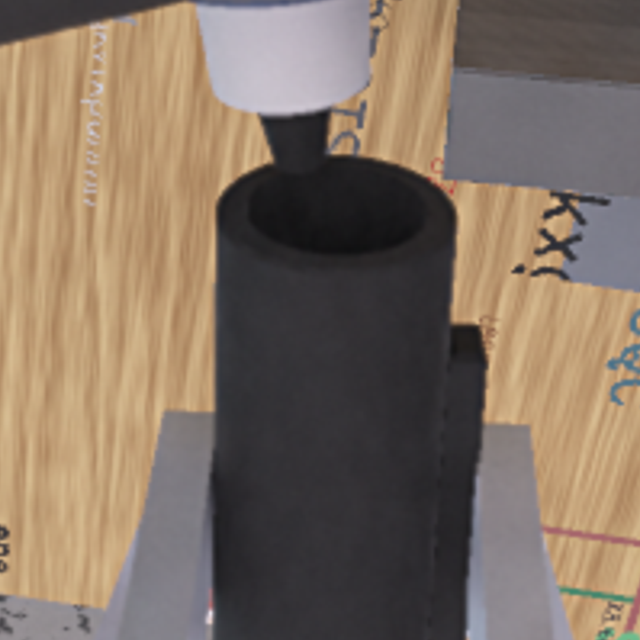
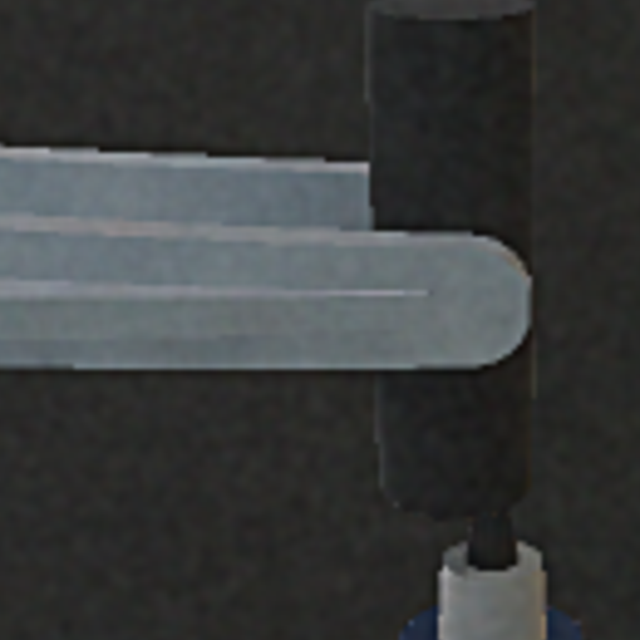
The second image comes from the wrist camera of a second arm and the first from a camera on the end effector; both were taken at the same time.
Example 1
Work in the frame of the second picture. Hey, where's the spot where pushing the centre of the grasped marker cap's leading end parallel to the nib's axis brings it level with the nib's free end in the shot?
(455, 497)
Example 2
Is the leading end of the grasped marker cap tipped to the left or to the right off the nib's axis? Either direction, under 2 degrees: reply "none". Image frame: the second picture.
none
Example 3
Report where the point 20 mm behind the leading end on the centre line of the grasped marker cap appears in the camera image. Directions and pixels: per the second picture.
(453, 291)
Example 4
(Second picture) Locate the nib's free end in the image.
(492, 506)
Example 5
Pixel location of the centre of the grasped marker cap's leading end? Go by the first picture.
(337, 209)
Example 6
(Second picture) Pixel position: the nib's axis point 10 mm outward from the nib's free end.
(492, 408)
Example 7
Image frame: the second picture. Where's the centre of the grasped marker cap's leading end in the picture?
(455, 482)
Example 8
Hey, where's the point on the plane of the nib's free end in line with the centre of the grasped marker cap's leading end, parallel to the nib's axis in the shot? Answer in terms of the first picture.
(335, 186)
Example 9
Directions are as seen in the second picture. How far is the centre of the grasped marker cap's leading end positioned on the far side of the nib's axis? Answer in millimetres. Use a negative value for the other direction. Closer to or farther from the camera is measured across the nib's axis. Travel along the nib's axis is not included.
2
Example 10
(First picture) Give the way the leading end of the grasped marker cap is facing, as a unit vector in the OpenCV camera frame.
[0.06, -0.86, -0.50]
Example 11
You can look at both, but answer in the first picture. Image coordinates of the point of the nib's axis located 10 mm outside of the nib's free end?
(314, 299)
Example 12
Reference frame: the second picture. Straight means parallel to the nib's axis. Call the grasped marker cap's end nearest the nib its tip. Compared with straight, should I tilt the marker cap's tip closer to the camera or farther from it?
Closer to the camera.
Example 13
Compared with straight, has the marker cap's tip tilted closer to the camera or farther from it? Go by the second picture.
Farther from the camera.
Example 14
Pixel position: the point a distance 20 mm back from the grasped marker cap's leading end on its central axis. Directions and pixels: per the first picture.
(326, 478)
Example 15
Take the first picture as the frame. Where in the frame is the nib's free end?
(300, 161)
